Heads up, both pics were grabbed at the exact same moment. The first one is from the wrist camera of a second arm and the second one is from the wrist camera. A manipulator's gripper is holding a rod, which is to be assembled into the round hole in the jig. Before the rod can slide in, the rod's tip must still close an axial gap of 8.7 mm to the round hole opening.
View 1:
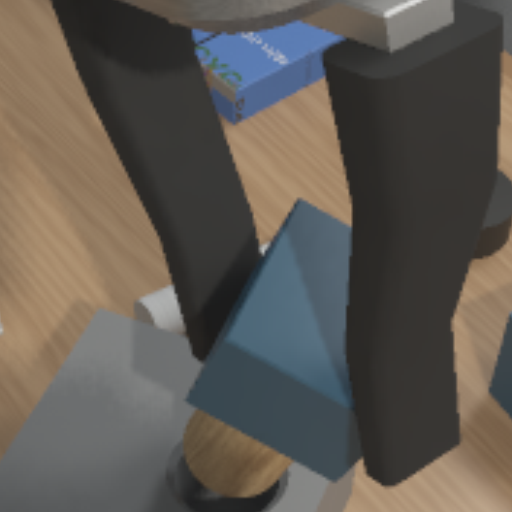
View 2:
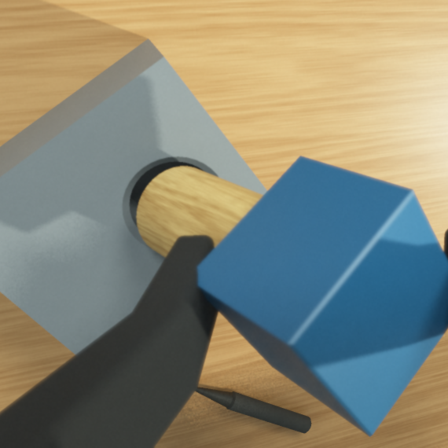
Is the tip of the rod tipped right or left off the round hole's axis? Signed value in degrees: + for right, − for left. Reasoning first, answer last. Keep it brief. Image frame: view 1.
Tip at [234, 446]
50 mm back along its center line: [300, 365]
If it were straight, that would be at [242, 299]
The difference has a component of 60.6 px right
At about 5.01 px/mm, that's 60.6 / 5.01 = 12.1 mm
Its back end leans asin(12.1 / 50) = 14° that way, so its tip points left
Answer: -14

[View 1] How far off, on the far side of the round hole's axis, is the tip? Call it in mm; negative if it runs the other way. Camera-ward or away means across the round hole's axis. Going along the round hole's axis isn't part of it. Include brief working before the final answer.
View 1: tip at [234, 446], round hole at [227, 472]
View 2: tip at [179, 211], round hole at [176, 205]
Let g be the gap along the axis, d the offset away from view 1's camera, and s the offset to the right in view 1
s ≈ 1.4 mm
In view 1 it looks 5.9 mm out along the axis: 0.58 g + 0.82 d = 5.9
In view 2 it looks 1.6 mm out along the axis: 0.37 g - 0.72 d - 0.58 s = 1.6
Solving: g = 8.6 mm, d = 1.1 mm
Answer: 1.1

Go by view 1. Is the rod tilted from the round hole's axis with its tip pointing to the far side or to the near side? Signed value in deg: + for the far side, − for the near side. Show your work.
Tip at [234, 446]
50 mm back along its center line: [300, 365]
If it were straight, that would be at [242, 299]
The difference has a component of 51.5 px to the near side
At about 3.79 px/mm, that's 51.5 / 3.79 = 13.6 mm
Its back end leans asin(13.6 / 50) = 16° that way, so its tip points to the far side
Answer: 16

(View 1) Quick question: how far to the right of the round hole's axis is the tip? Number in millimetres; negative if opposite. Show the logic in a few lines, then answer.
Tip at [234, 446], round hole at [227, 472]
Gap along the axis ≈ 8.7 mm
Pushed straight in, it lands at [233, 468]
Its miss has a component of 6.0 px right
Scale that way ≈ 4.29 px/mm
Offset = 6.0 / 4.29 = 1.4 mm
Answer: 1.4

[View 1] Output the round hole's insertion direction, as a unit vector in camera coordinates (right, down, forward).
[-0.07, 0.62, 0.78]

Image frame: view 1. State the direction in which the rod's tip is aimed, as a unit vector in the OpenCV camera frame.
[-0.31, 0.35, 0.88]

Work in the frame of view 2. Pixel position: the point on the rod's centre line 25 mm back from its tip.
[232, 237]

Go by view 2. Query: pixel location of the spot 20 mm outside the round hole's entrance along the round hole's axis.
[186, 233]

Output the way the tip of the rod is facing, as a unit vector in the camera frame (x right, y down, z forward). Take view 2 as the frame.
[-0.67, -0.25, 0.70]

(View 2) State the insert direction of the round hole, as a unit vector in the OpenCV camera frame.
[-0.36, -0.35, 0.87]

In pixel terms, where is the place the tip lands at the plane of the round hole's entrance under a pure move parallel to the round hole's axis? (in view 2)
[175, 200]
